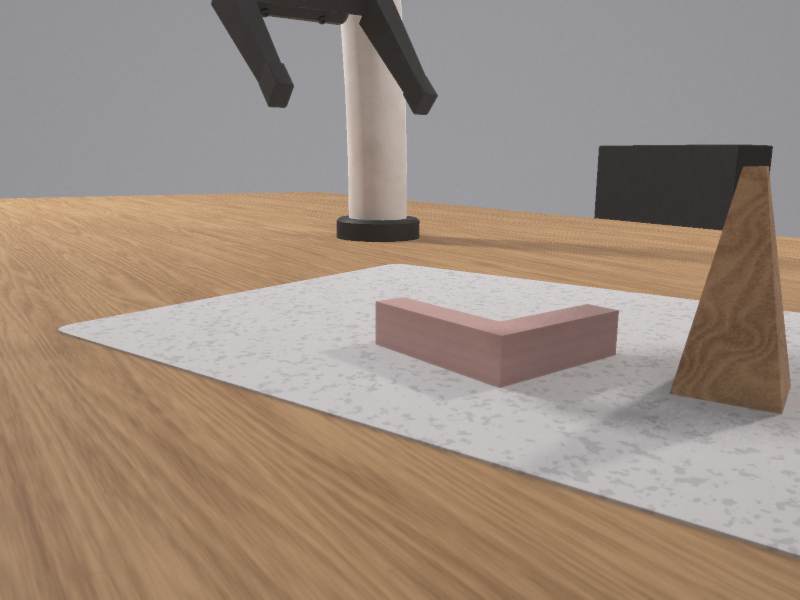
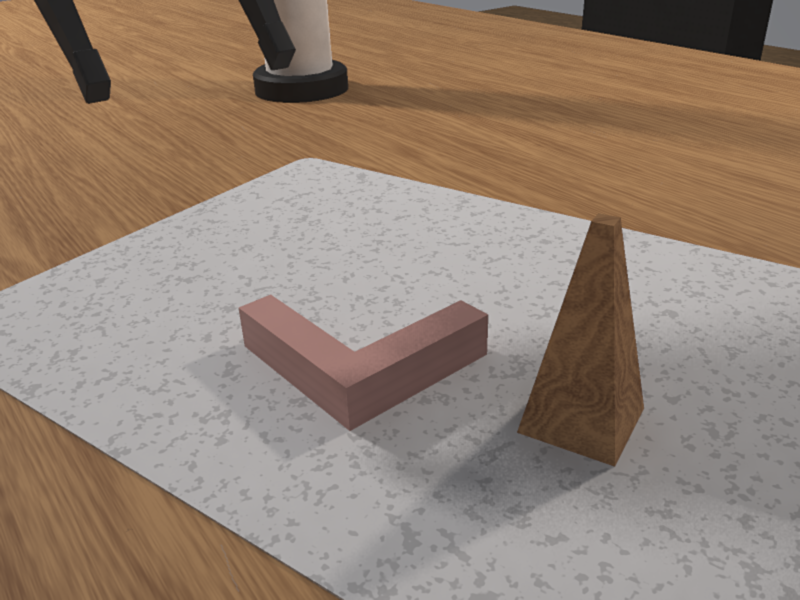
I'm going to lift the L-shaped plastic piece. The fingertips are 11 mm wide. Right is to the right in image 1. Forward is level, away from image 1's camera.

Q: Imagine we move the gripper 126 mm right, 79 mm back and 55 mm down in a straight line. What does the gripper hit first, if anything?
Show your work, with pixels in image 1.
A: Path of the gripper's tip: (358, 101) to (677, 237)
Height above the table: 110 mm to 55 mm
Nothing is in the way.
Answer: Nothing
